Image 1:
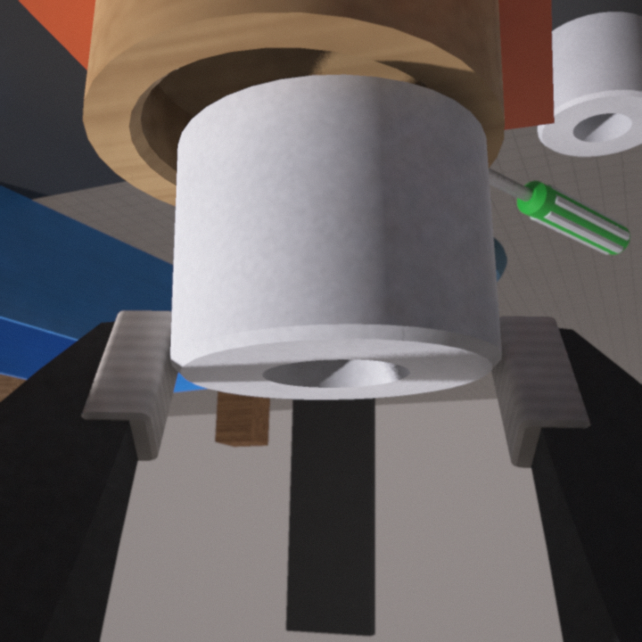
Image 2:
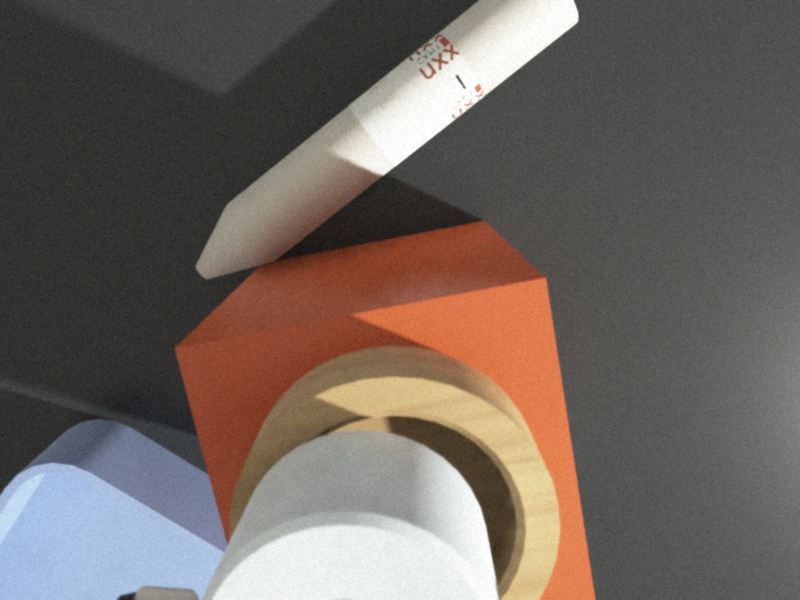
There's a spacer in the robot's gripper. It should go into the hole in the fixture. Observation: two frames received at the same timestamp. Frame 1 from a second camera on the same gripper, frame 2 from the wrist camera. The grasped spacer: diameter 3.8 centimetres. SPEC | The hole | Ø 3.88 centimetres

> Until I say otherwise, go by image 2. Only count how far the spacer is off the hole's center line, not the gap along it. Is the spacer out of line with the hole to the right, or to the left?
left

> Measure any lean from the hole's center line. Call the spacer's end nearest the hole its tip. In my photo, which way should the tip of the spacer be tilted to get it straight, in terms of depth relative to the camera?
Toward the camera

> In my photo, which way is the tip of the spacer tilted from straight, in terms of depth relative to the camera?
Away from the camera

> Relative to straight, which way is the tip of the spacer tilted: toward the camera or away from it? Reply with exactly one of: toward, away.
away

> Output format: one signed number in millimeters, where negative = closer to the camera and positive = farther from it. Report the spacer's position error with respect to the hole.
1

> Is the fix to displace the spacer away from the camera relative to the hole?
No

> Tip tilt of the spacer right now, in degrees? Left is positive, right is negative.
-1.8°

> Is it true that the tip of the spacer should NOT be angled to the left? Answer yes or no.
no
